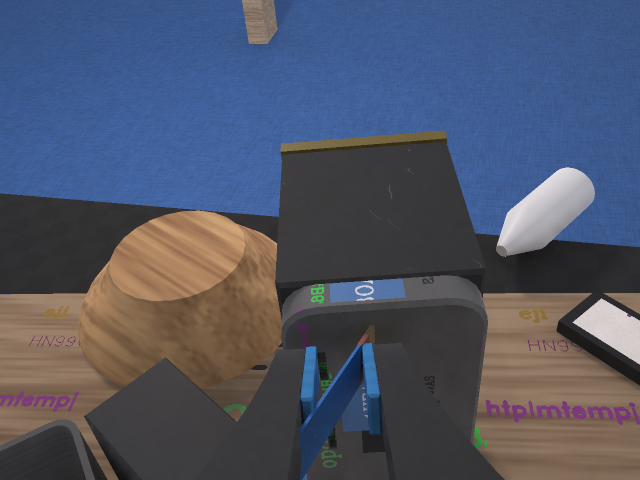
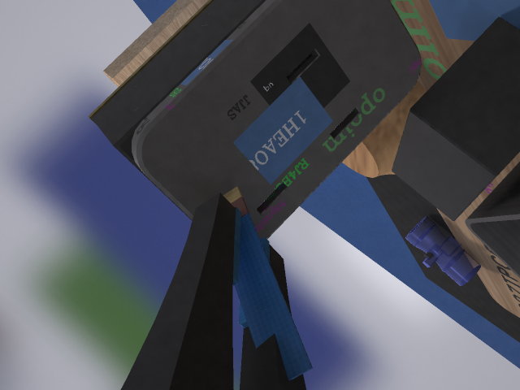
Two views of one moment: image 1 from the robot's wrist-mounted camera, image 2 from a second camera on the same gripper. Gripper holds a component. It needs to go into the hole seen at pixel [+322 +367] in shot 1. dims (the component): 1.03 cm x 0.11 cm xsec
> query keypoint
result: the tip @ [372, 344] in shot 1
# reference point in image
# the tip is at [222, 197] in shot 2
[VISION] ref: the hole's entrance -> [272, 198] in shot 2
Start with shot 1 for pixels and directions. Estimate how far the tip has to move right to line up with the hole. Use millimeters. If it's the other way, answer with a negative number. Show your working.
Tip at [372, 344], hole at [322, 367]
Gap along the axis ≈ 2.4 mm
Pushed straight in, it lands at [371, 337]
Its miss has a component of 50.5 px right
Scale that way ≈ 4.04 px/mm
Offset = 50.5 / 4.04 = 12.5 mm
=> -12.5
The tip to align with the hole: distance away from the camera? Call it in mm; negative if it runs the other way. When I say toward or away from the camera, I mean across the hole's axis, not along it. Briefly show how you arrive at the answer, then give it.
Shot 1: tip at [372, 344], hole at [322, 367]
Shot 2: tip at [222, 197], hole at [272, 198]
Let g be the gap along the axis, d the offset away from shot 1's camera, and s the offset to the right in shot 1
s ≈ 12.5 mm
In shot 1 it looks -5.1 mm out along the axis: 0.78 g + 0.62 d - 0.03 s = -5.1
In shot 2 it looks 7.2 mm across the axis (down is positive): -0.97 d - 0.24 s = 7.2
Solving: g = 2.3 mm, d = -10.5 mm
=> 10.5
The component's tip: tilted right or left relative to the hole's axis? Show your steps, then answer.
Tip at [372, 344]
30 mm back along its center line: [326, 414]
If it were straight, that would be at [383, 457]
The difference has a component of 54.3 px left
At about 4.98 px/mm, that's 54.3 / 4.98 = 10.9 mm
Its back end leans asin(10.9 / 30) = 21° that way, so its tip points right
=> right
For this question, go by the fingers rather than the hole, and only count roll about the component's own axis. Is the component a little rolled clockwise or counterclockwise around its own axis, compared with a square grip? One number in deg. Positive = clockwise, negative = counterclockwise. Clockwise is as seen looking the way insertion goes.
4
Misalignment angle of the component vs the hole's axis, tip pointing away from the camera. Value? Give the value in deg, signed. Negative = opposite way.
21
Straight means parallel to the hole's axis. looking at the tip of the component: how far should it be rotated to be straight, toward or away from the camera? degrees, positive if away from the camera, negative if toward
-21°
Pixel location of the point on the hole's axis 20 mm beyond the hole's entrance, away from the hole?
[324, 436]
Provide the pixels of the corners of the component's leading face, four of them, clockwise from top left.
[370, 324], [375, 325], [374, 363], [369, 363]
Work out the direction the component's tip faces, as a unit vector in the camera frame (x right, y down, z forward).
[0.38, -0.32, 0.87]
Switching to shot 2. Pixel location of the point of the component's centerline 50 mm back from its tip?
[284, 360]
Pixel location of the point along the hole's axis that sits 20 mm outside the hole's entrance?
[303, 218]
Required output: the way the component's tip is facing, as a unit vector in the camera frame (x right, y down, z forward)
[-0.31, -0.71, 0.64]
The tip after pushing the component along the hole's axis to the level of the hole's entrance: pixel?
[220, 194]
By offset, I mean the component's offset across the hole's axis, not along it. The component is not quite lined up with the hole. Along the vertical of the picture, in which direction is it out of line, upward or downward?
Upward
